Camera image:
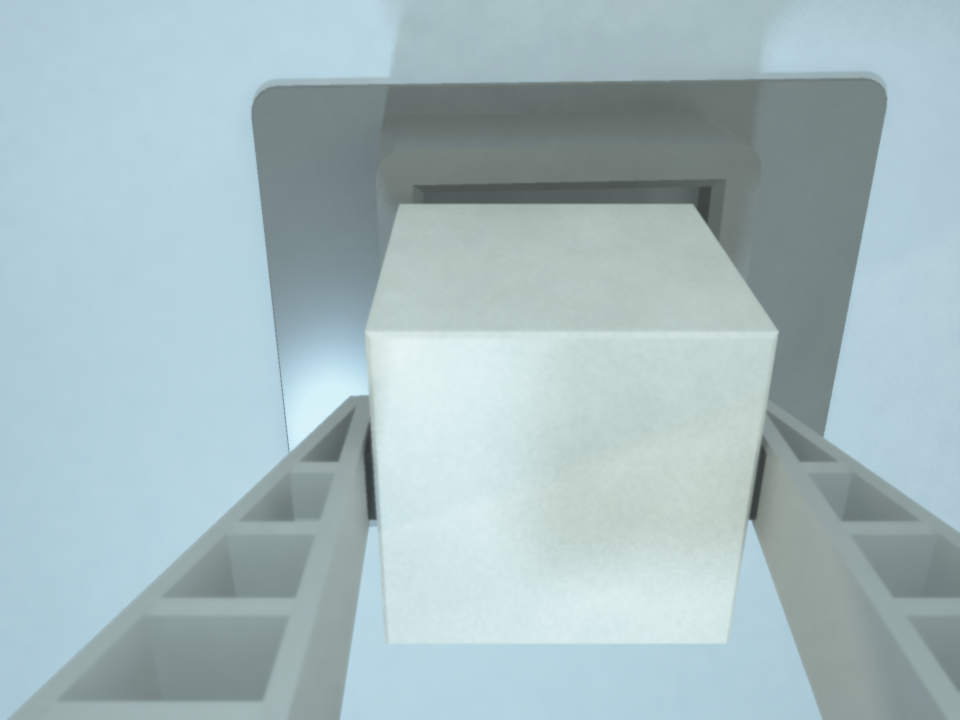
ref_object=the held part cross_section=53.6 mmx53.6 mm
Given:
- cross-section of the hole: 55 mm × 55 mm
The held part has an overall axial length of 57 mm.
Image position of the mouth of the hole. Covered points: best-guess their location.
[564, 326]

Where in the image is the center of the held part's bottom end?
[541, 334]

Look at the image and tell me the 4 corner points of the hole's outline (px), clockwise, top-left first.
[423, 195], [714, 189], [686, 438], [431, 448]

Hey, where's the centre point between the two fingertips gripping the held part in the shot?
[555, 426]

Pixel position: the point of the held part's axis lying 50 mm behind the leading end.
[560, 478]

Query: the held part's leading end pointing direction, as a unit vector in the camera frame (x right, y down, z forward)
[0.00, -0.45, 0.89]

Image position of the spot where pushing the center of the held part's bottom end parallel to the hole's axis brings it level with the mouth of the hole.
[539, 327]

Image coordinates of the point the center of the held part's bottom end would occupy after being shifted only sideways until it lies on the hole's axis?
[567, 334]

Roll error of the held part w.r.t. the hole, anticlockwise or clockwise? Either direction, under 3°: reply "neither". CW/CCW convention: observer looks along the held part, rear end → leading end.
neither

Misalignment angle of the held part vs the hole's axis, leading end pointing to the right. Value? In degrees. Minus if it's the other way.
4

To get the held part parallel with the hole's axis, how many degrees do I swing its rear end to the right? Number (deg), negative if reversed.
4

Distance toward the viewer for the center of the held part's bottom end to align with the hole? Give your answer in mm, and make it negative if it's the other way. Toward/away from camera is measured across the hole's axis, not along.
-2

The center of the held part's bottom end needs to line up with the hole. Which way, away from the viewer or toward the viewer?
Away
